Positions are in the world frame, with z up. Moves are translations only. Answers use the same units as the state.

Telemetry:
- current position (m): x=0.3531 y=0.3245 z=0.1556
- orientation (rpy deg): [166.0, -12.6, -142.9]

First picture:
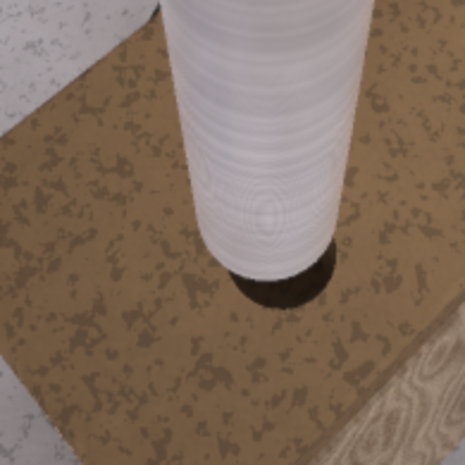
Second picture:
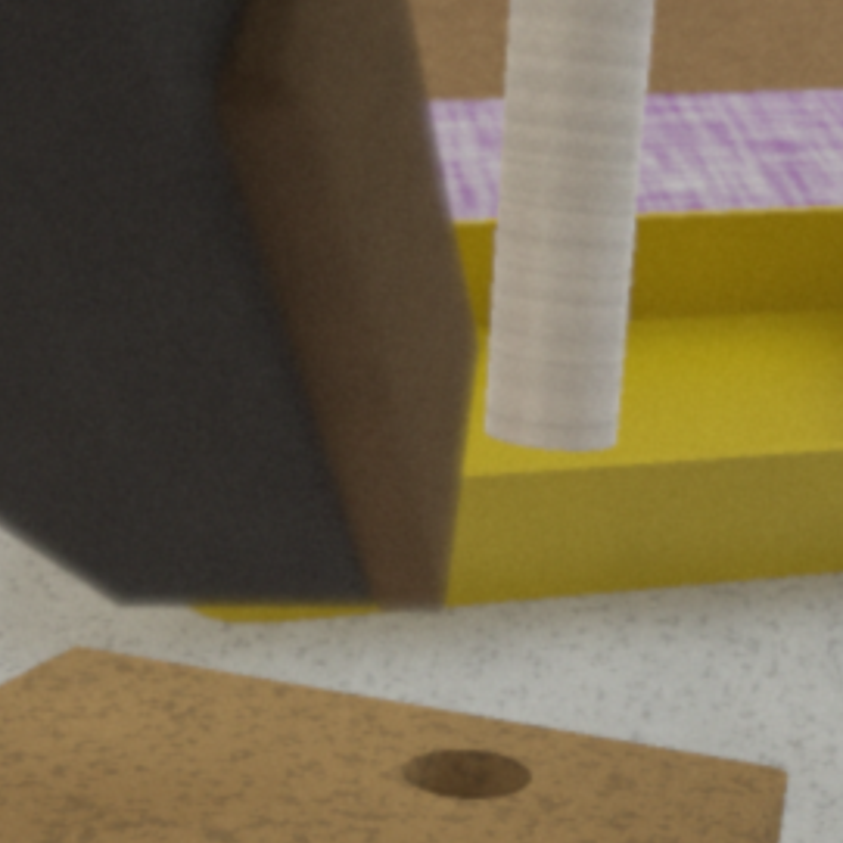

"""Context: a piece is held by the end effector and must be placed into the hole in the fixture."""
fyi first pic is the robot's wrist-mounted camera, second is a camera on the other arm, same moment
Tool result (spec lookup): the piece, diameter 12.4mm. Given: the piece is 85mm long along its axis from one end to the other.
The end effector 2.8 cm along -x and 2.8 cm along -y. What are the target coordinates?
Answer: x=0.3251 y=0.2965 z=0.1556
